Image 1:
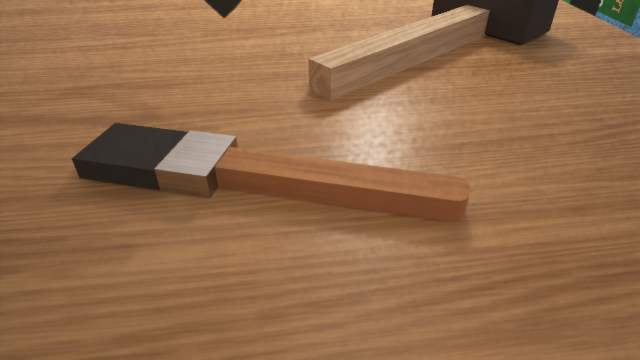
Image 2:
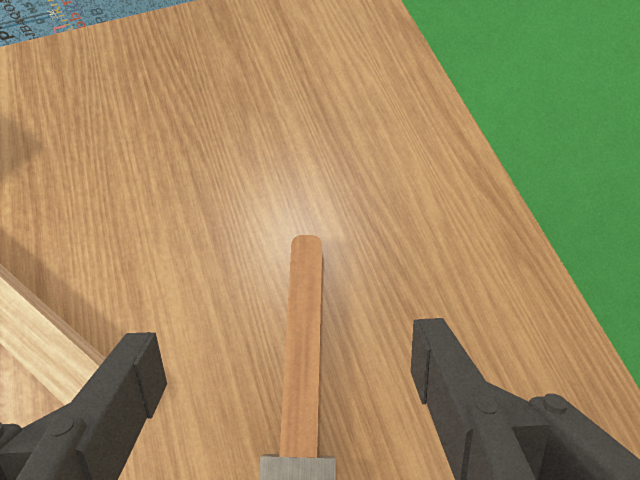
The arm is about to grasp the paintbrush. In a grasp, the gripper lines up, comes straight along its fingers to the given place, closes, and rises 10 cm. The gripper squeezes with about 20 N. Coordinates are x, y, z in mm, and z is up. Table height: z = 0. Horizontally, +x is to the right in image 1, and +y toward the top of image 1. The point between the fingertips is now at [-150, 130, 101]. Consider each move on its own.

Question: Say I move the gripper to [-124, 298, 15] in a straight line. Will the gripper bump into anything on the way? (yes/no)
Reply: yes

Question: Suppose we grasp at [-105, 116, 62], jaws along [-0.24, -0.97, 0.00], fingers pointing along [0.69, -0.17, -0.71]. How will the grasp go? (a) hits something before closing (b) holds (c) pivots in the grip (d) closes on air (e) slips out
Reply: d

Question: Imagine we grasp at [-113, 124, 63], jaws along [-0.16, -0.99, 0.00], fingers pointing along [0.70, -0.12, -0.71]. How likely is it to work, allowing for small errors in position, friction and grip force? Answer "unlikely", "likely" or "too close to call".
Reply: unlikely

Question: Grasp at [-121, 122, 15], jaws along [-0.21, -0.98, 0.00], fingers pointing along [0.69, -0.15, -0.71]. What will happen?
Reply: It's held firmly, and lifts cleanly.

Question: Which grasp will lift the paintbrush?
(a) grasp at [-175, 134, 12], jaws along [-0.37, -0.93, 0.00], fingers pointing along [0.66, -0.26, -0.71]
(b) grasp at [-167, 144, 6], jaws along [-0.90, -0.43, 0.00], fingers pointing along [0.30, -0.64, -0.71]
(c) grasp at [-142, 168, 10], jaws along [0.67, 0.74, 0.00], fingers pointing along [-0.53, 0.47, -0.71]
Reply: (a)

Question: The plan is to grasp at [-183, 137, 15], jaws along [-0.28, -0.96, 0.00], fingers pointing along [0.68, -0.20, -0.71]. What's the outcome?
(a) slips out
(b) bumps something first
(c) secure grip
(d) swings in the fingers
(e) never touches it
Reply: c

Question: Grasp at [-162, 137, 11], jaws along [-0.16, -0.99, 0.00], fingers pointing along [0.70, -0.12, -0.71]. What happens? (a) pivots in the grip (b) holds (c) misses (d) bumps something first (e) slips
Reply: b

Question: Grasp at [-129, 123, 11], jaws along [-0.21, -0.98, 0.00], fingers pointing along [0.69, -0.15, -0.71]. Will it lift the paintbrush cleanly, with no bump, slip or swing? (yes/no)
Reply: yes

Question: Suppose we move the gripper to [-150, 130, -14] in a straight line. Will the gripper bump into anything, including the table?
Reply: Yes.

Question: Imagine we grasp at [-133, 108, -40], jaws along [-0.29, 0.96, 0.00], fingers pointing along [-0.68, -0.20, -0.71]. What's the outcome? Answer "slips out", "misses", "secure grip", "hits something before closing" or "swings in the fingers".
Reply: hits something before closing

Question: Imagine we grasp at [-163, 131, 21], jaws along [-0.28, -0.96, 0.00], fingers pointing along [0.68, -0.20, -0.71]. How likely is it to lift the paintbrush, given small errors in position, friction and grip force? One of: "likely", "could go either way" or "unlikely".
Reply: could go either way
